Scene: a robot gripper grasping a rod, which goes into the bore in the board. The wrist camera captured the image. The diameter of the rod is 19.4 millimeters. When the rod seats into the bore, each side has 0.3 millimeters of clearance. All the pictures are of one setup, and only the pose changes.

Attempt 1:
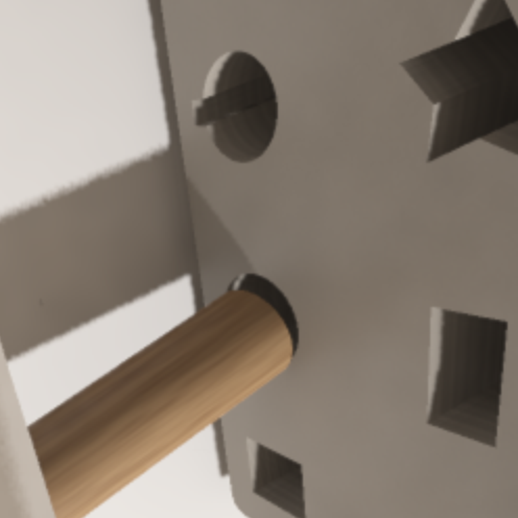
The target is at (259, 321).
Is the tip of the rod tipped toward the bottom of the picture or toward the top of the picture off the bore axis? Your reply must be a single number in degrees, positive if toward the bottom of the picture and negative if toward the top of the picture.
-7

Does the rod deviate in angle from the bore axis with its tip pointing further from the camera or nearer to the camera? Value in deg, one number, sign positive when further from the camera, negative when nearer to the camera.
1

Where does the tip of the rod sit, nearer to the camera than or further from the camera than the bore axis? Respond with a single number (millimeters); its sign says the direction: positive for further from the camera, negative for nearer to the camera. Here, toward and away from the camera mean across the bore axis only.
1

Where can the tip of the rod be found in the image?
(251, 333)

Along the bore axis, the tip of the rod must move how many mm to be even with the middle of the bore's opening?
2 mm

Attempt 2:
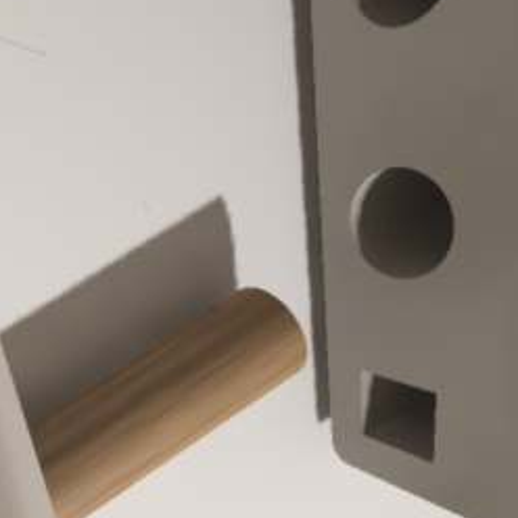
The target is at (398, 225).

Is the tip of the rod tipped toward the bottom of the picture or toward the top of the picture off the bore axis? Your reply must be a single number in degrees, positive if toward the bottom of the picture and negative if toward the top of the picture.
-6

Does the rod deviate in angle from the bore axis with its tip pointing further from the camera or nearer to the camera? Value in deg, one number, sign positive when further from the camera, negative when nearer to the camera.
-4

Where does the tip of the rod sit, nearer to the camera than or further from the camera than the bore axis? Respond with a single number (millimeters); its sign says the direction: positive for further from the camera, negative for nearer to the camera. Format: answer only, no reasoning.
16

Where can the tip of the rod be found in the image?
(266, 331)

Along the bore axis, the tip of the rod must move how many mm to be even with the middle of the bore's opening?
21 mm

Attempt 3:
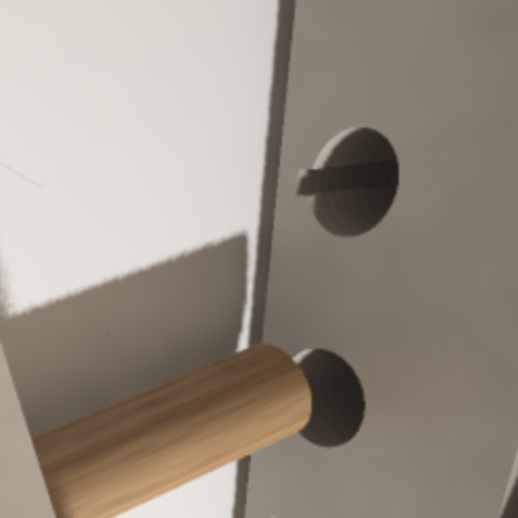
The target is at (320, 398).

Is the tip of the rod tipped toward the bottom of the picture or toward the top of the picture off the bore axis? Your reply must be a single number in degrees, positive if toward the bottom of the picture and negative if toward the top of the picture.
-8

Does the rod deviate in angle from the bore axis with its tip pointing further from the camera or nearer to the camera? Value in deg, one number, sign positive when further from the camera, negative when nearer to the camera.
-5

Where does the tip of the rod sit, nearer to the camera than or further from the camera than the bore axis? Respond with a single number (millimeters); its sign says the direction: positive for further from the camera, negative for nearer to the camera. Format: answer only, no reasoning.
5

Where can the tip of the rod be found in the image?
(273, 389)

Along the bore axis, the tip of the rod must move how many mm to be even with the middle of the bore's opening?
6 mm

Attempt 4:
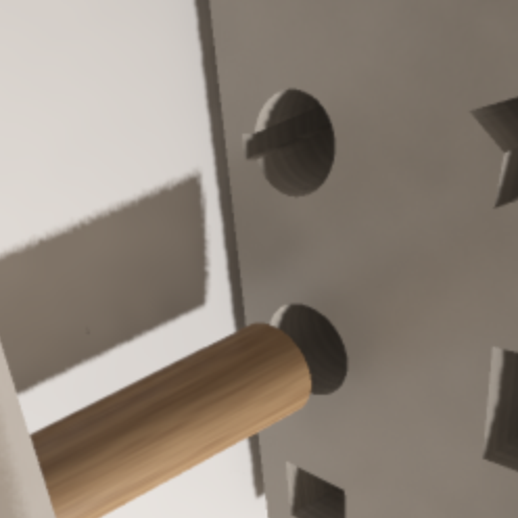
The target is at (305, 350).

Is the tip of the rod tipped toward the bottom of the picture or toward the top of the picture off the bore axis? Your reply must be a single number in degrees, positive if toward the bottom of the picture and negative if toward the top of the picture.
0

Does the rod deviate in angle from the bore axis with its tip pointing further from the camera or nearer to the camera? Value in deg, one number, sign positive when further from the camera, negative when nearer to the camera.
0

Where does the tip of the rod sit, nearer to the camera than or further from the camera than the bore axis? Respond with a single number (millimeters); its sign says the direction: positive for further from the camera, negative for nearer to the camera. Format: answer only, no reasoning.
0

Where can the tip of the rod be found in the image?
(271, 368)

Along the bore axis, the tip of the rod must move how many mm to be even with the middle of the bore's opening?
9 mm

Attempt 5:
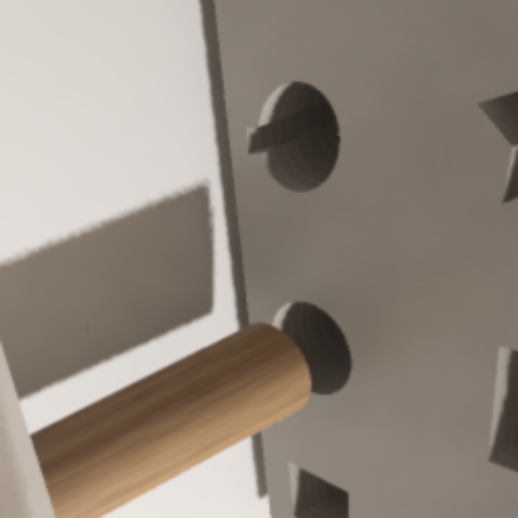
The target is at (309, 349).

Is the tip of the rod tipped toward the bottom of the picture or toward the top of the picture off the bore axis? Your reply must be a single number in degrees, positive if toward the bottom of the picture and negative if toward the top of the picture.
-1

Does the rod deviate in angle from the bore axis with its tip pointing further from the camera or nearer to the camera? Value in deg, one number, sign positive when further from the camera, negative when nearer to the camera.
1

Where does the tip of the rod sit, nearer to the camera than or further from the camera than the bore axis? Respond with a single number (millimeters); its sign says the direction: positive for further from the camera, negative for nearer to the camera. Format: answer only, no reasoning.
2

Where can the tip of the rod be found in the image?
(271, 368)

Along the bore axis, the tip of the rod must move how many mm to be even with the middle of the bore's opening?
8 mm

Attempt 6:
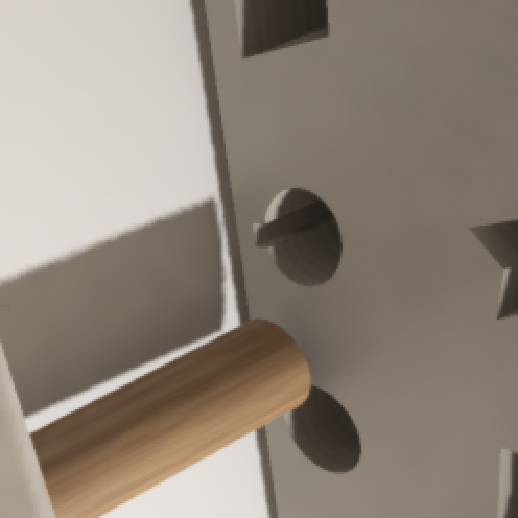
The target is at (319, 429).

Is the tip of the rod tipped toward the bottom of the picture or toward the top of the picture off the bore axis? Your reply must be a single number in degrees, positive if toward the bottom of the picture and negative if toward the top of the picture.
-2

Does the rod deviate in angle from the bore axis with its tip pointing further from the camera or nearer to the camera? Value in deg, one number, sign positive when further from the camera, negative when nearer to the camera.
1

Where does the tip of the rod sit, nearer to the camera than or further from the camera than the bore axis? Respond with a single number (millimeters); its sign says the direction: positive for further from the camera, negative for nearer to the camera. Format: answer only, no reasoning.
-5

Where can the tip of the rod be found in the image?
(271, 364)

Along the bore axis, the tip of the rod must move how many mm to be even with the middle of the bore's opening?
6 mm

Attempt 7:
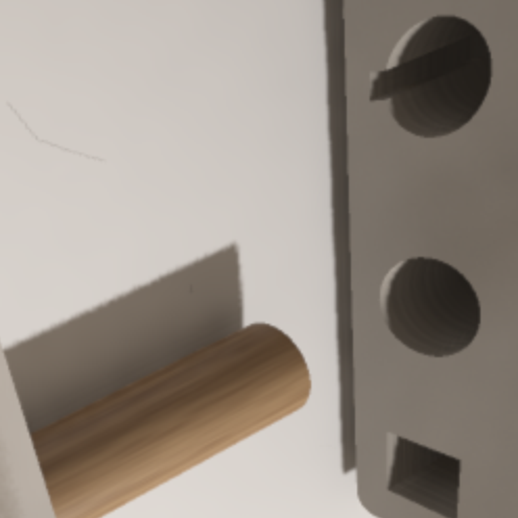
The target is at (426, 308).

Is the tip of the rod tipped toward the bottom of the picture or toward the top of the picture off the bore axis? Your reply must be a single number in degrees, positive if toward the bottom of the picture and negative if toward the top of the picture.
0

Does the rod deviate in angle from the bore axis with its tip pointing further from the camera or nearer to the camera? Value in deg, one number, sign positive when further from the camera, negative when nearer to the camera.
0

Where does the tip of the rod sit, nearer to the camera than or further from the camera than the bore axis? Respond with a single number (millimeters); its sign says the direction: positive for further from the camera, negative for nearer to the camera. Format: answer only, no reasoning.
12

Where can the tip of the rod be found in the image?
(271, 368)

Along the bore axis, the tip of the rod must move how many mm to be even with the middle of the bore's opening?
27 mm

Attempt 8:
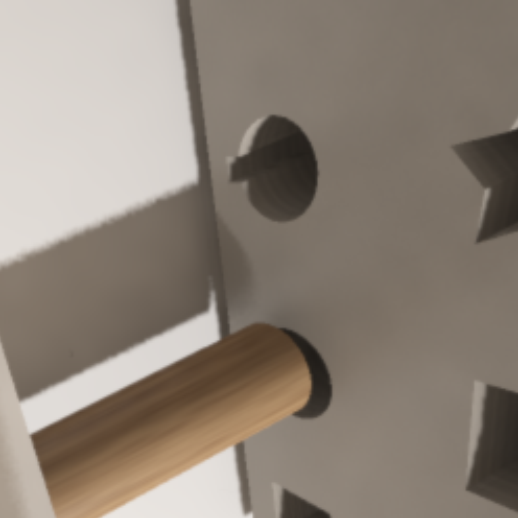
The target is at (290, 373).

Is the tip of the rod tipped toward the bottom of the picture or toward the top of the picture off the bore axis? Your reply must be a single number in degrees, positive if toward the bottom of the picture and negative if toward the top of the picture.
0

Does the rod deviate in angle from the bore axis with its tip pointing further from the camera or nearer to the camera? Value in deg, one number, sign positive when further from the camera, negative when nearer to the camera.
0

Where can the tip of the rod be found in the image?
(271, 368)

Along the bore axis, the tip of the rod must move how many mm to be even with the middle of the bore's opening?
3 mm
